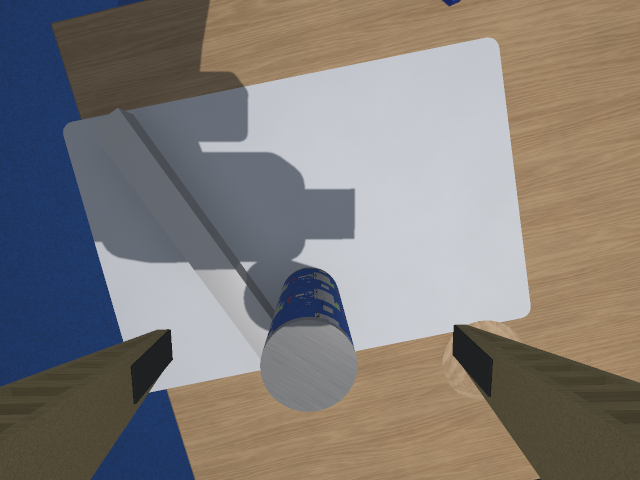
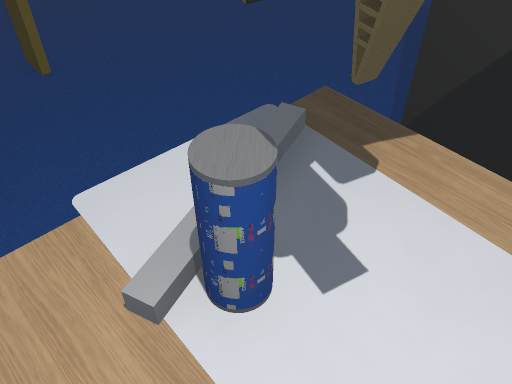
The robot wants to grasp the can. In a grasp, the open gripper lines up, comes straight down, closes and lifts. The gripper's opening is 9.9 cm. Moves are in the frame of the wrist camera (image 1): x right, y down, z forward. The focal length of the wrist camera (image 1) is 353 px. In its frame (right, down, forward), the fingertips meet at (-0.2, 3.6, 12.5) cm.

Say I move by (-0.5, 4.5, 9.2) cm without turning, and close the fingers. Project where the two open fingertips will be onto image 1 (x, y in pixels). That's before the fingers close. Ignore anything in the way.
(227, 372) and (388, 369)

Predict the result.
It's held firmly, and lifts cleanly.

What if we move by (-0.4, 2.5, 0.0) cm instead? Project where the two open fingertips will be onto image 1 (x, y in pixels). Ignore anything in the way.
(159, 415) and (440, 409)

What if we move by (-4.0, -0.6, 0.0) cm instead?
(56, 327) and (339, 323)

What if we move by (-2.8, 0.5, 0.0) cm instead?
(93, 358) and (375, 353)

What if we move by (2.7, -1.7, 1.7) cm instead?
(258, 289) and (505, 285)

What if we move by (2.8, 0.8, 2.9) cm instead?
(265, 343) and (492, 339)

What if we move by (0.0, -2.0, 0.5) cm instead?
(177, 285) and (447, 282)

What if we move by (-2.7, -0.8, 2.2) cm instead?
(130, 308) and (369, 304)

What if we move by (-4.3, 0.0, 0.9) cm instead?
(68, 337) and (332, 332)
